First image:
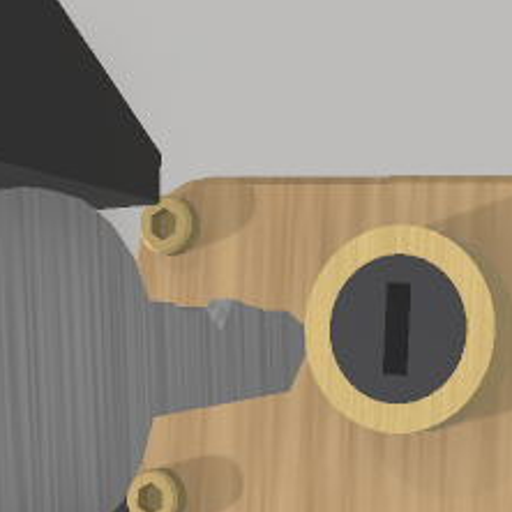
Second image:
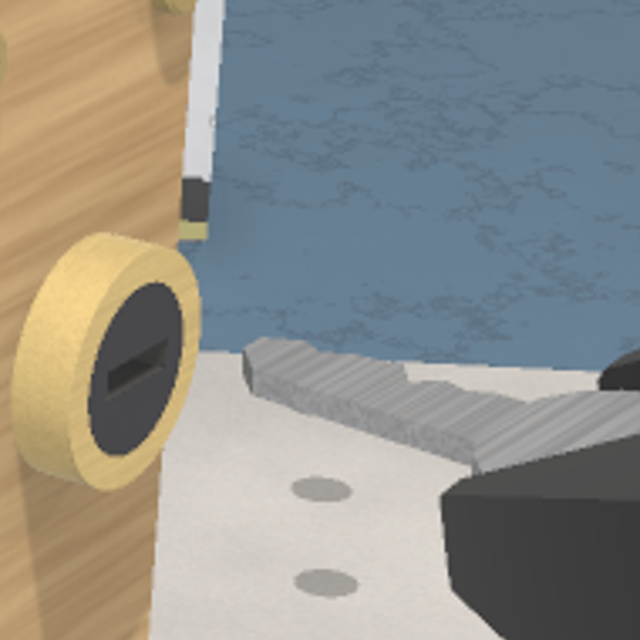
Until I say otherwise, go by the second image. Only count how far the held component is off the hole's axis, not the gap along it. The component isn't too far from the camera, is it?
No, it isn't.
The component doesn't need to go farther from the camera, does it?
Yes, it does.
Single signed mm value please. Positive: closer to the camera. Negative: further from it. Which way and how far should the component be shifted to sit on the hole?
-3.5
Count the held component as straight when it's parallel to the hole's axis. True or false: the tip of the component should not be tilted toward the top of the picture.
True
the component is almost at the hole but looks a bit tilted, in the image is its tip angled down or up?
its tip is angled up.
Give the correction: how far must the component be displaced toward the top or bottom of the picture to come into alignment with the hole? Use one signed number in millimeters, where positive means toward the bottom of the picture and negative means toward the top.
+3.6 mm
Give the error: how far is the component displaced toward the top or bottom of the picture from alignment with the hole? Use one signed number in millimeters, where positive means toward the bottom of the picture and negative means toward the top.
-3.6 mm
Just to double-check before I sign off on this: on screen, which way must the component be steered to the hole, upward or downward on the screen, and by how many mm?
Downward, 3.6 mm
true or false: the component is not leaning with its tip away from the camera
false
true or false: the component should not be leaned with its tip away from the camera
true
